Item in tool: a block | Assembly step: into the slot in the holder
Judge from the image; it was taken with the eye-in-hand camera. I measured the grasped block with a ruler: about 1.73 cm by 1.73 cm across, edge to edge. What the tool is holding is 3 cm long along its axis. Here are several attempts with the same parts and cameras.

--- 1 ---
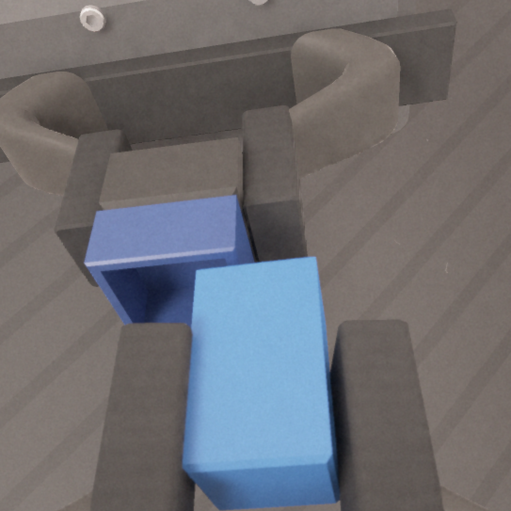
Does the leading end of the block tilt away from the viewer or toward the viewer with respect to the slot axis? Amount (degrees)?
0.0°

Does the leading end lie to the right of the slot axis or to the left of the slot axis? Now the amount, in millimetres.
right, 13 mm

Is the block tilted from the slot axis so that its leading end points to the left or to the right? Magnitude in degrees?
right, 0.1°
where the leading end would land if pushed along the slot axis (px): (265, 288)

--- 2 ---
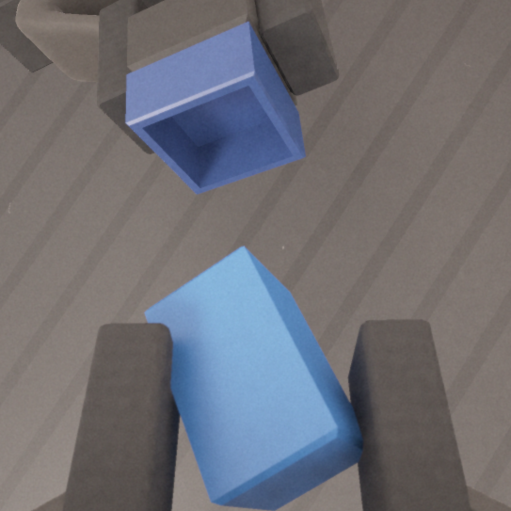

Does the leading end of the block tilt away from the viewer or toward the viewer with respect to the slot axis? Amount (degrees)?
away, 9.6°

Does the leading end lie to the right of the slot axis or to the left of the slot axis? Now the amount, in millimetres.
left, 2 mm

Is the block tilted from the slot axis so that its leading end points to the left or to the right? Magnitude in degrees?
left, 17.2°
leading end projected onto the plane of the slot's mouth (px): (211, 157)

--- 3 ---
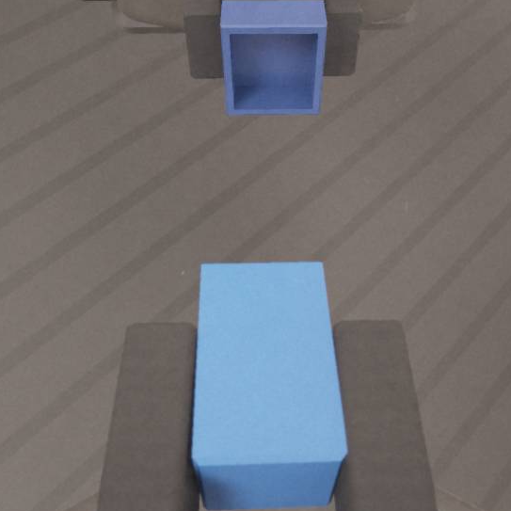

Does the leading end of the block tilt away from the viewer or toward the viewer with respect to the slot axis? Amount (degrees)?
away, 1.9°

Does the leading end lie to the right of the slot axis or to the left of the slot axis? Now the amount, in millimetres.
left, 3 mm

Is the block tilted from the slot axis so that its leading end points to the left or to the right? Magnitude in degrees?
left, 1.5°
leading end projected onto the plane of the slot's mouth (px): (259, 68)

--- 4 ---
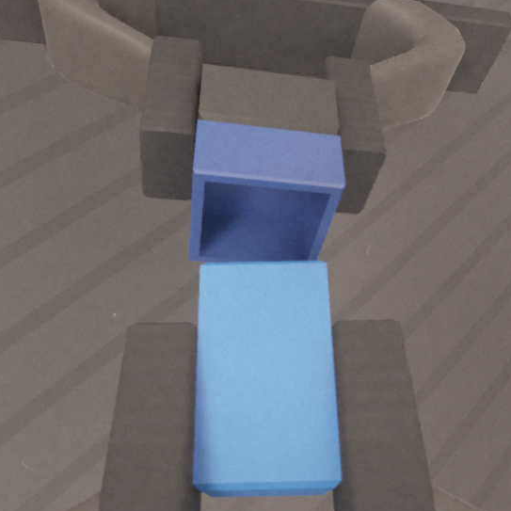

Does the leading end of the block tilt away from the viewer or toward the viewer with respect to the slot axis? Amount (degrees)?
toward, 9.6°

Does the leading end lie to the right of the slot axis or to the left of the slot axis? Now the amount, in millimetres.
right, 1 mm

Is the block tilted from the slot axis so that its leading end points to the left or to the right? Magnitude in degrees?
left, 1.0°
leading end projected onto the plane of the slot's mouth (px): (263, 227)

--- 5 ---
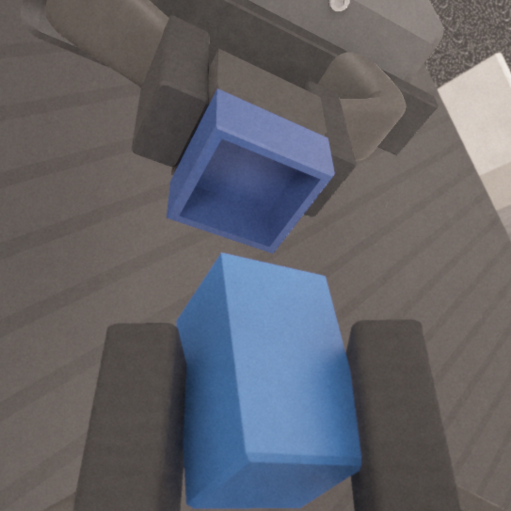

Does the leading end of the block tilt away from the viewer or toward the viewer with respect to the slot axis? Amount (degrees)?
toward, 3.0°

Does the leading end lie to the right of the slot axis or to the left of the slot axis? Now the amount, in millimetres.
0 mm

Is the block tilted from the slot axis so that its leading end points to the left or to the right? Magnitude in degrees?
left, 5.9°
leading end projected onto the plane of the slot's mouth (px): (246, 201)

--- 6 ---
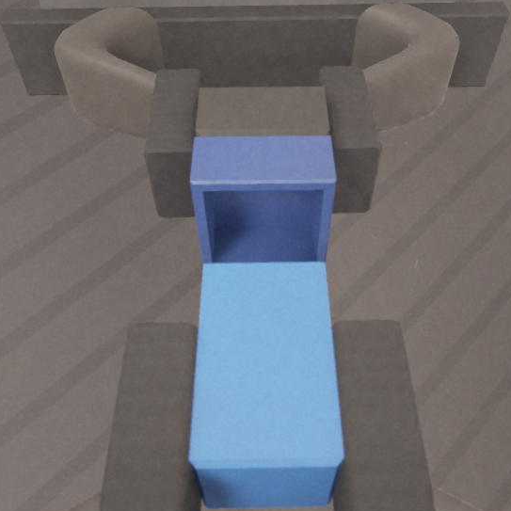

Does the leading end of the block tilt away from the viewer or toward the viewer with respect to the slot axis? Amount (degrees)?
0.0°

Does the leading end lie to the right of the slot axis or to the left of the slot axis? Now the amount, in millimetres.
0 mm

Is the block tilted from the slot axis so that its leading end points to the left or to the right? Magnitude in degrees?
0.0°
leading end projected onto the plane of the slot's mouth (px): (263, 231)

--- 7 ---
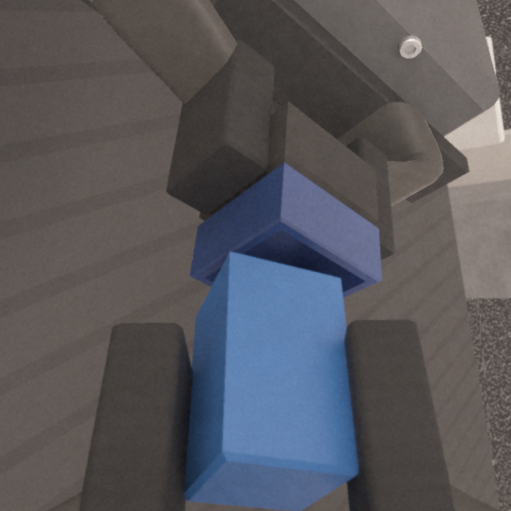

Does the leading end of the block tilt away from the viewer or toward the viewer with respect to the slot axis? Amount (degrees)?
away, 4.9°

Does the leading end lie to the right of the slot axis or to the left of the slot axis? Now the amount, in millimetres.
left, 3 mm

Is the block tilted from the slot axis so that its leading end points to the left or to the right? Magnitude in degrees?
left, 4.2°
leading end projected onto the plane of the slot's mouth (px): (267, 267)

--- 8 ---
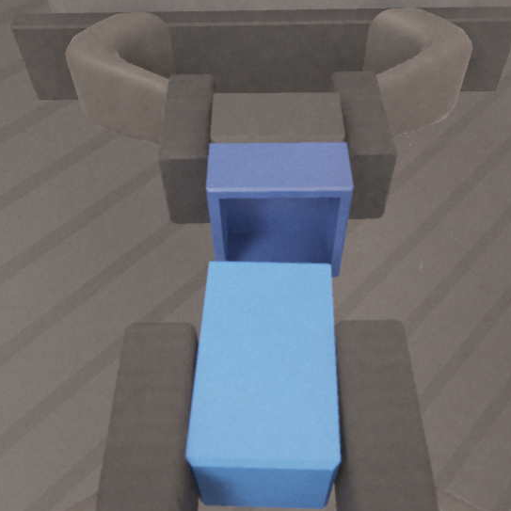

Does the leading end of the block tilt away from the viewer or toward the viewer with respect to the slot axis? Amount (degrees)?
toward, 0.2°

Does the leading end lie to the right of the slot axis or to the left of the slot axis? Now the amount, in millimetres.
left, 2 mm

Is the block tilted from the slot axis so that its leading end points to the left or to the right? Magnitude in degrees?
right, 2.6°
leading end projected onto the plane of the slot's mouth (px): (269, 236)
